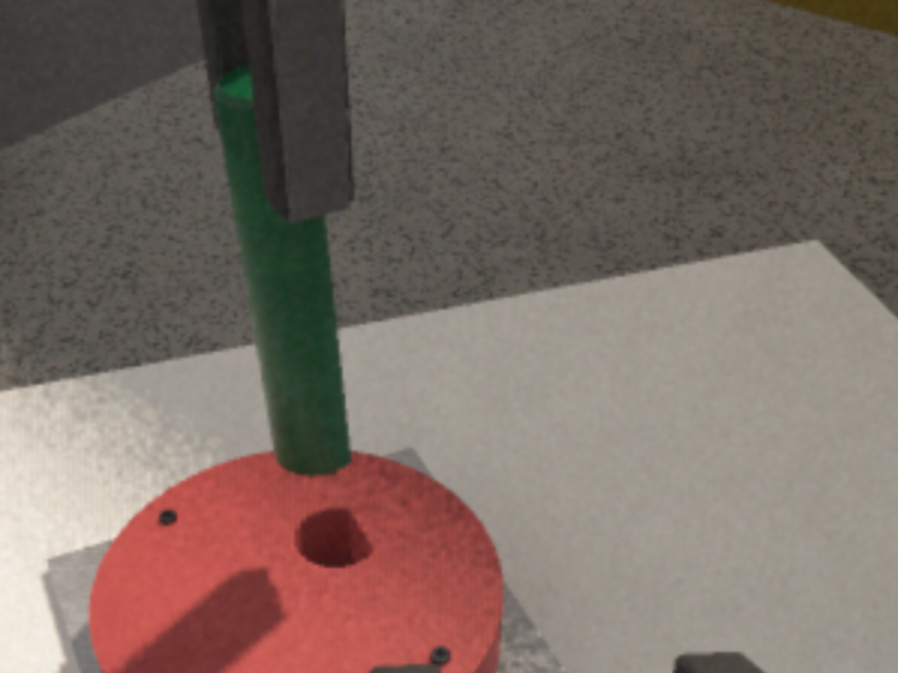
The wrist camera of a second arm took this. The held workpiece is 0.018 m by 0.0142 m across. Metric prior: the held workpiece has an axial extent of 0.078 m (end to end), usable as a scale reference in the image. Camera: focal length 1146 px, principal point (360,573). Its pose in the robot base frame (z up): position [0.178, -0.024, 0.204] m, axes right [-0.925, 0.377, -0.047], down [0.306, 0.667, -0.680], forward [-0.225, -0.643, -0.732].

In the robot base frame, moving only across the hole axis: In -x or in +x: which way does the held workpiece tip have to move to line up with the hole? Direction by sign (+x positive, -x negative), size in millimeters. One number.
-2.1

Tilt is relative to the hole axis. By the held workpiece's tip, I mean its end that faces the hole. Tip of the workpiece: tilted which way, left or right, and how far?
2° to the right

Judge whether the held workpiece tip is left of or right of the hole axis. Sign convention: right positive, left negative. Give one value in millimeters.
-2.7

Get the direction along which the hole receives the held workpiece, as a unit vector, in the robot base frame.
[0.00, 0.00, -1.00]

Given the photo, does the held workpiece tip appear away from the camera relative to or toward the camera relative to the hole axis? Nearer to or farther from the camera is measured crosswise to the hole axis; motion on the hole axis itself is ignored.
away

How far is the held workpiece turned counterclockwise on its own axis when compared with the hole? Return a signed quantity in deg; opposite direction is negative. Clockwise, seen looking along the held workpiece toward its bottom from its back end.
0

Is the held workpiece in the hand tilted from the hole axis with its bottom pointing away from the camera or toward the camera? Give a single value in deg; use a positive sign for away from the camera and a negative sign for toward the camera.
-3

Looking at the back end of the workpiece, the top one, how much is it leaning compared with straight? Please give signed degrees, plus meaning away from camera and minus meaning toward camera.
+3°

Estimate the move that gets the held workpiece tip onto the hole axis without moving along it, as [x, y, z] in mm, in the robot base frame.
[-2.1, 2.3, 0.0]
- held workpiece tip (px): (317,453)
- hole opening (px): (336,536)
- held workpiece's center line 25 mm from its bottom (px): (303,353)
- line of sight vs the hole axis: 45°
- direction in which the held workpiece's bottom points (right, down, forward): [0.08, 0.71, 0.70]
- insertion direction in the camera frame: [0.05, 0.68, 0.73]
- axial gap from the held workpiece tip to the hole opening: 23.7 mm
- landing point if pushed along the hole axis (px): (324,532)
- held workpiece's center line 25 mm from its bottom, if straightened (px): (307,356)
